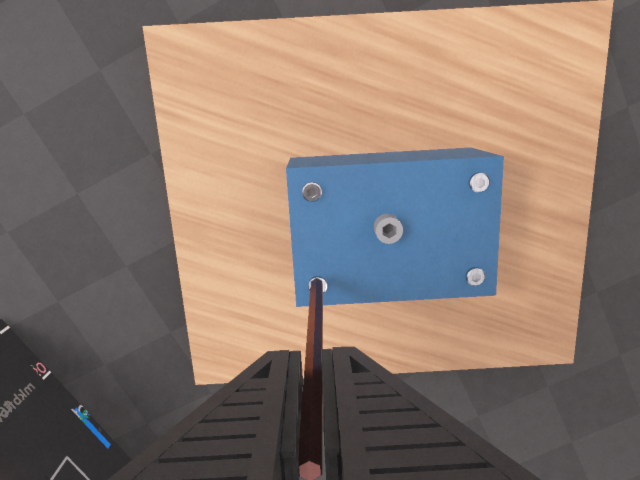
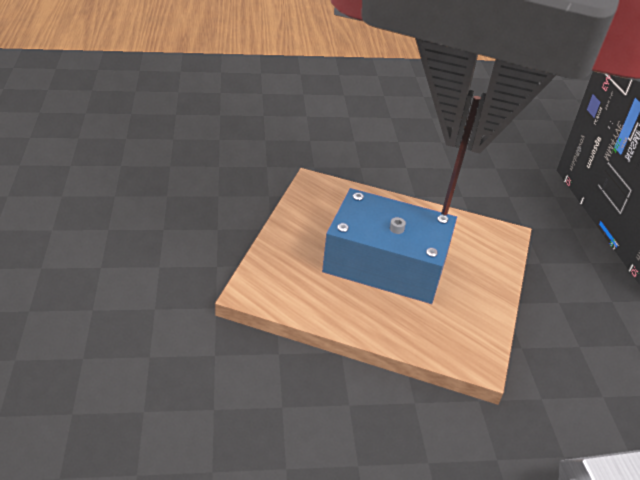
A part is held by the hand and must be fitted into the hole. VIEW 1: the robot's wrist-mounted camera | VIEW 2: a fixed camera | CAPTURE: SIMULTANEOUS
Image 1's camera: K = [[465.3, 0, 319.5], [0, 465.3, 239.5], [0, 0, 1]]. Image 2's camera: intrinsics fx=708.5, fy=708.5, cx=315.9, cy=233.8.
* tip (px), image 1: (316, 283)
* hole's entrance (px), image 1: (389, 230)
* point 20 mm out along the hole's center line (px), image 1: (407, 259)
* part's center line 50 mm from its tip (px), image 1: (311, 434)
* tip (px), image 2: (444, 213)
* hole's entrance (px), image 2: (398, 222)
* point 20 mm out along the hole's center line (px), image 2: (405, 183)
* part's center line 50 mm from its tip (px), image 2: (473, 111)
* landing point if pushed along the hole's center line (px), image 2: (443, 217)
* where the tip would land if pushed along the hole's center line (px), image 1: (316, 280)
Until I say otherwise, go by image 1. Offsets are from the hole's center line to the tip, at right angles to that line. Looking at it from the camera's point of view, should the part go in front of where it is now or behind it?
front
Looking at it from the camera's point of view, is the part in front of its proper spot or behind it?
behind
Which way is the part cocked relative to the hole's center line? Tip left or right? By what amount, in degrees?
right, 1°
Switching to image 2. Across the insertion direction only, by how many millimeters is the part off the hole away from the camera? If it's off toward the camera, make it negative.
+9.5 mm
